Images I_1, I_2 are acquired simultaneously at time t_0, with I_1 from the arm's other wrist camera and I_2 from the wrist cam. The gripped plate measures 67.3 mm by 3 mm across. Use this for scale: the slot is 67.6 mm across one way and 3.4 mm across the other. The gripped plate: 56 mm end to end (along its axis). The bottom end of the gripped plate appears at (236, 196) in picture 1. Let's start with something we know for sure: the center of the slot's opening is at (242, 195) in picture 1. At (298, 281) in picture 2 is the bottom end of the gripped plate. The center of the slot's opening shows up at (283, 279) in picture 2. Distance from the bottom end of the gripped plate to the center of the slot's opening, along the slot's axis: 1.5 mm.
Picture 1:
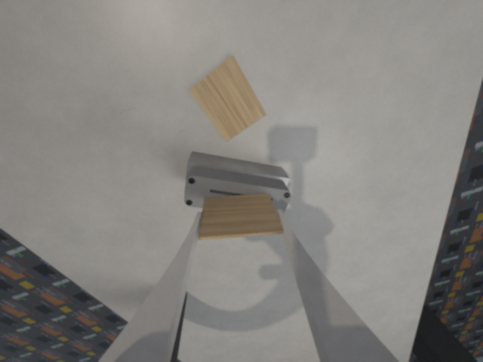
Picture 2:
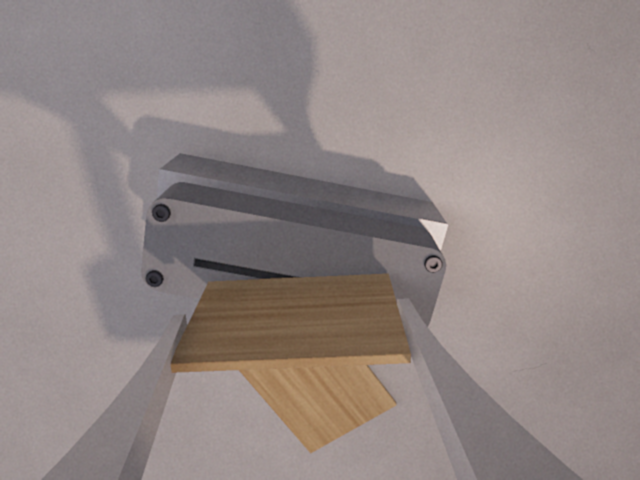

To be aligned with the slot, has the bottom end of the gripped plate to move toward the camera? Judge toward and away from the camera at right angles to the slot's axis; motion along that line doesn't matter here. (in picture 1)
No
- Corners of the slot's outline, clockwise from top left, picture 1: (210, 189), (272, 198), (271, 201), (209, 192)
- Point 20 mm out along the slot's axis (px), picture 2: (279, 302)
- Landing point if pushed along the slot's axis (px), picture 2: (298, 279)
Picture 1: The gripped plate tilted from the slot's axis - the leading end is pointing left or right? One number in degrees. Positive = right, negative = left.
0.0
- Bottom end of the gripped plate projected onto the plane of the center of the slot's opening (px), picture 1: (236, 195)
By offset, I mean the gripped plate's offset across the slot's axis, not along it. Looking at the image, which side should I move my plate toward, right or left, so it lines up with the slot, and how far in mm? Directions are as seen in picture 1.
Right, 5.5 mm
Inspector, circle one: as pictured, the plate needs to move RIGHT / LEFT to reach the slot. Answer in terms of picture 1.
Right
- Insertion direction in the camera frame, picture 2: [0.01, -0.34, 0.94]
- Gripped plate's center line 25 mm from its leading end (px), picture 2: (295, 312)
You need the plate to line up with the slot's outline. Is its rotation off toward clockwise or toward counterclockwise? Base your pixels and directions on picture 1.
It's off toward counterclockwise.
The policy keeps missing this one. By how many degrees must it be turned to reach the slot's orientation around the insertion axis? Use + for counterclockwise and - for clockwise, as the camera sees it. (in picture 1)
-14.1°
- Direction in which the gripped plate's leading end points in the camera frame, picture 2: [0.01, -0.34, 0.94]
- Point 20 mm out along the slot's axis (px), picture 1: (243, 207)
